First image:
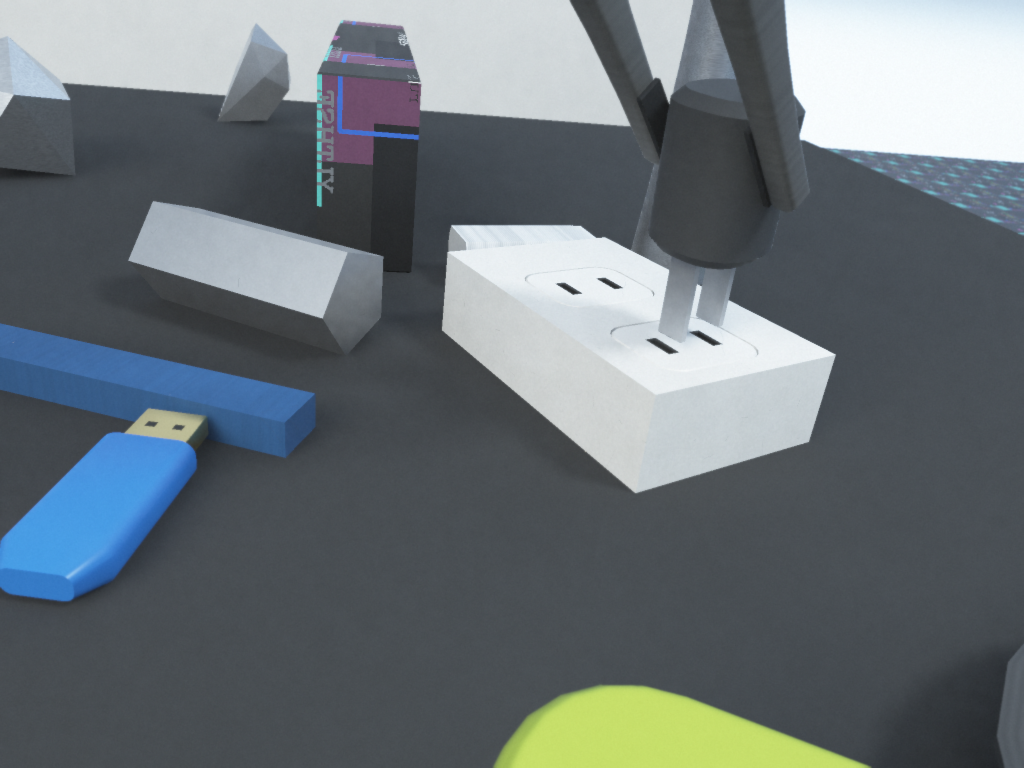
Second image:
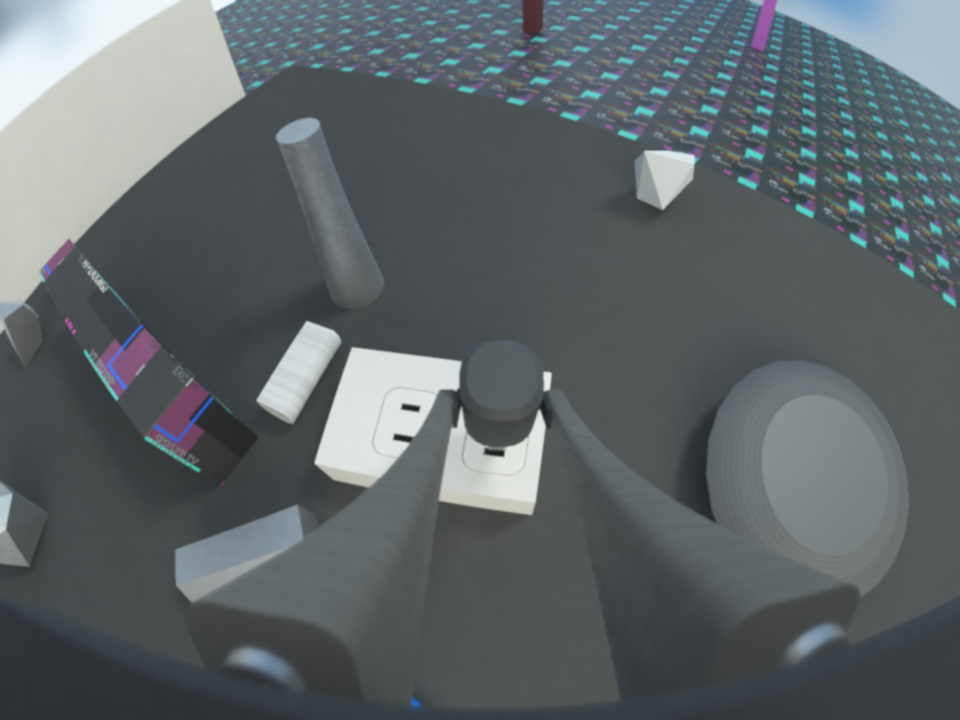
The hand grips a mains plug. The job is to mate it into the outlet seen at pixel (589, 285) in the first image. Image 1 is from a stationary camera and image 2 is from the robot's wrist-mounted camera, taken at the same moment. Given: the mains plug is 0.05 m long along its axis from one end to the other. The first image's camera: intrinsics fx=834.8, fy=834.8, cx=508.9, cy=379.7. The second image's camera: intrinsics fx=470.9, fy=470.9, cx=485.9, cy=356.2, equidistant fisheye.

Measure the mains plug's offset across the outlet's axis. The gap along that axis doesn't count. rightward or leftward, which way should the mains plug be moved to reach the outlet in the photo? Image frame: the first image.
leftward
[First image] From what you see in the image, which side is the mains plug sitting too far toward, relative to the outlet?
The right
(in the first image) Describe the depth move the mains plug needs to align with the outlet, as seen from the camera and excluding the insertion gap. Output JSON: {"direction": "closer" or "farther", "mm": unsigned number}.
{"direction": "farther", "mm": 24.5}
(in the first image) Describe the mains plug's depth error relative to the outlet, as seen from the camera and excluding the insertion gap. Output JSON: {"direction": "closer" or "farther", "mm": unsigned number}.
{"direction": "closer", "mm": 24.5}
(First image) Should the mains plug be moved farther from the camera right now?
Yes
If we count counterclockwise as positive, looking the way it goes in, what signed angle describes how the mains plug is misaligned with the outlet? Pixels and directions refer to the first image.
9°
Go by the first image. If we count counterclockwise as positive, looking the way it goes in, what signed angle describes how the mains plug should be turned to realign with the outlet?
-9°
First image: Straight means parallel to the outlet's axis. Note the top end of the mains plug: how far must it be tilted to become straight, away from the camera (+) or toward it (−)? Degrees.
5°
